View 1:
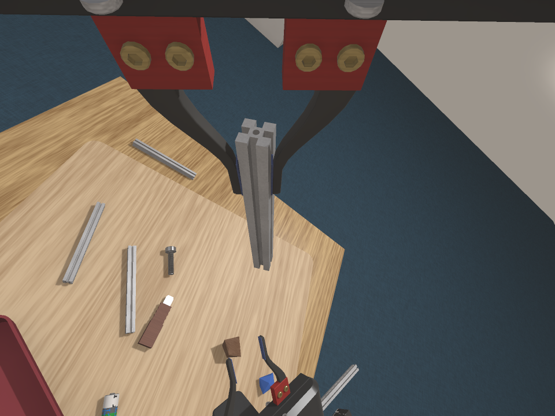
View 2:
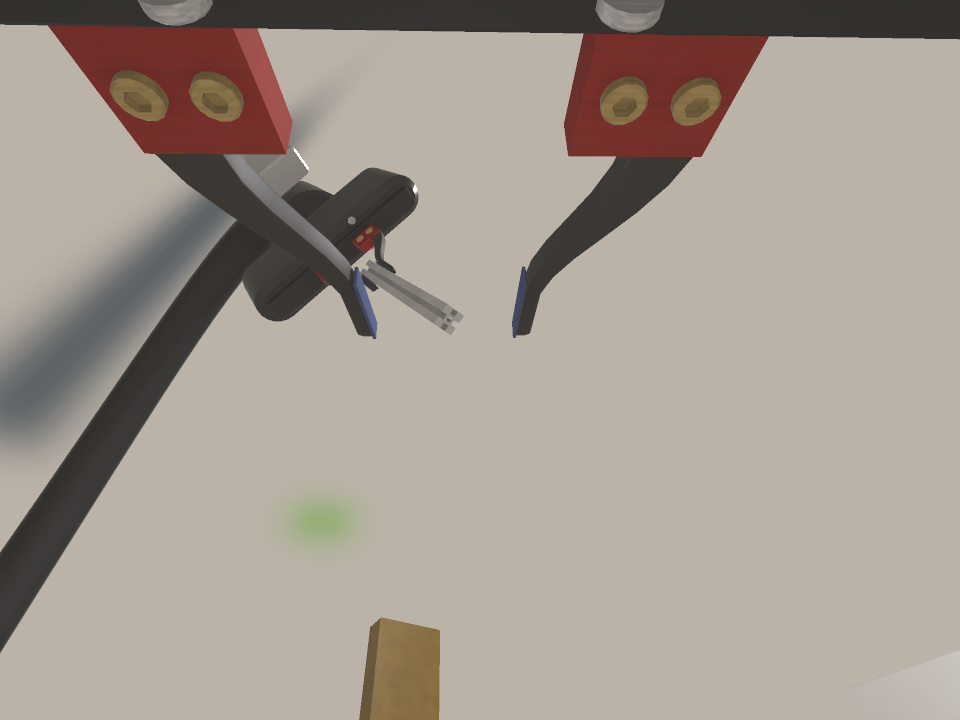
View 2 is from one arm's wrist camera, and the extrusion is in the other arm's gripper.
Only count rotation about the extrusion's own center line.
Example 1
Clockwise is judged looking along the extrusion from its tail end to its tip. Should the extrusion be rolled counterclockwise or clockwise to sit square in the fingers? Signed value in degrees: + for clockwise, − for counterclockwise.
-15

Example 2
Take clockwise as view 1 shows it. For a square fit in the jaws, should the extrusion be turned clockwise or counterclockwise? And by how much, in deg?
Counterclockwise, 15 degrees

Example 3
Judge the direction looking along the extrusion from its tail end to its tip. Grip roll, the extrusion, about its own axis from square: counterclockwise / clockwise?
Clockwise
